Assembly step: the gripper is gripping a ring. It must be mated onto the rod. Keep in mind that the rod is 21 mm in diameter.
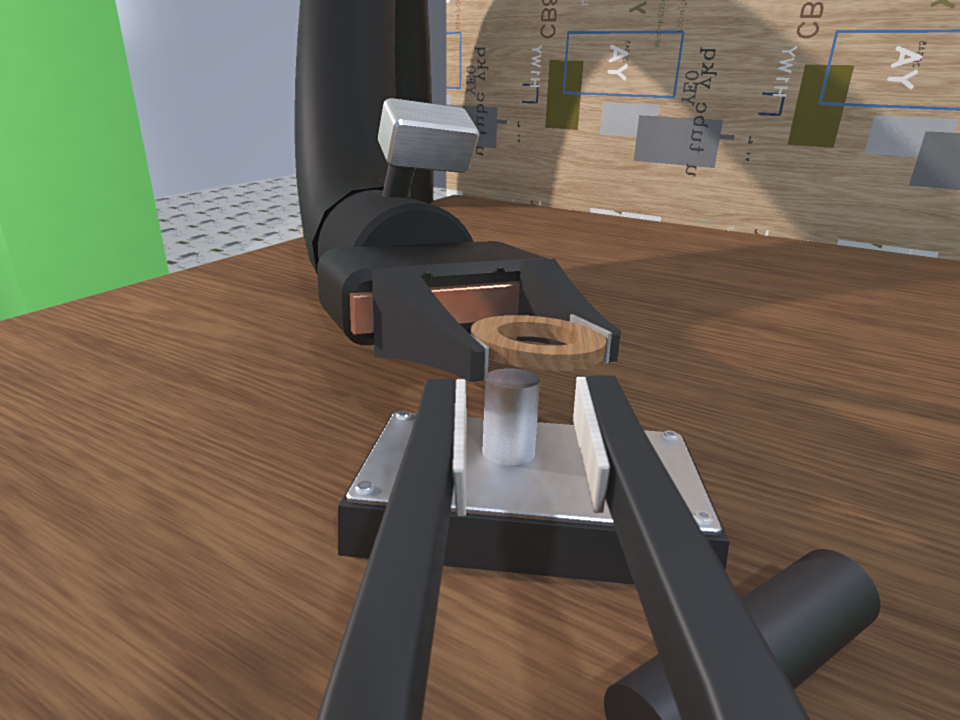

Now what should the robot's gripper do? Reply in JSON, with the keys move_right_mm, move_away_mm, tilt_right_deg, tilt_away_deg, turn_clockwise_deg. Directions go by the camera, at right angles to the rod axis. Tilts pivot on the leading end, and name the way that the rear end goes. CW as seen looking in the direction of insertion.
{"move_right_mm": -8.0, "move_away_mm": 16.3, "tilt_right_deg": -2, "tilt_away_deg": -1, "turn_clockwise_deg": 0}
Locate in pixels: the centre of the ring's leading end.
[536, 348]
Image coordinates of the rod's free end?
[512, 378]
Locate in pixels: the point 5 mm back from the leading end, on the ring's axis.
[538, 334]
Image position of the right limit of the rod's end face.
[540, 379]
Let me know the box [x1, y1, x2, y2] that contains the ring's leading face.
[470, 329, 603, 371]
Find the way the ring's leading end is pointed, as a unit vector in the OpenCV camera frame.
[-0.08, 0.94, 0.32]
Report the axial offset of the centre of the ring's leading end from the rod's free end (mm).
18.1
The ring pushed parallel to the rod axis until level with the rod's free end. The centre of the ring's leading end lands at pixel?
[533, 396]
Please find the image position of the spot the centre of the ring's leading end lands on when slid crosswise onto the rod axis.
[515, 333]
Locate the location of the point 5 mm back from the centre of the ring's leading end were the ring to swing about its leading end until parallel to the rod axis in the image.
[537, 334]
